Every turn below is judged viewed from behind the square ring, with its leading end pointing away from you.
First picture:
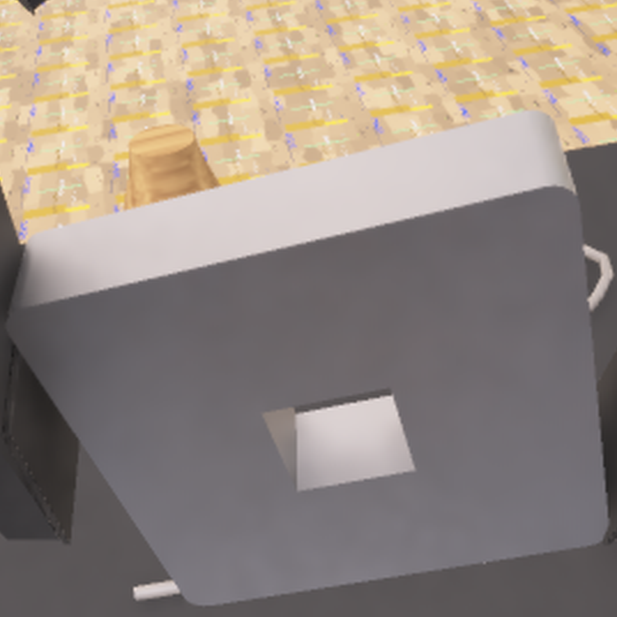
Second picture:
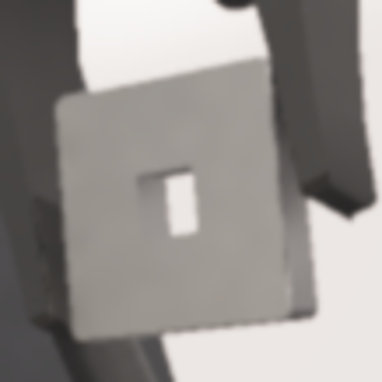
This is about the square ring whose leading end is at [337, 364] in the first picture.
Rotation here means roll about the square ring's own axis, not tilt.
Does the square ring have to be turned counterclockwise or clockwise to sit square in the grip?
Clockwise
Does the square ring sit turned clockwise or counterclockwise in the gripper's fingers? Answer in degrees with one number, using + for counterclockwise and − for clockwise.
+16.2
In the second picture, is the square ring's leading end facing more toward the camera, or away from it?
Toward
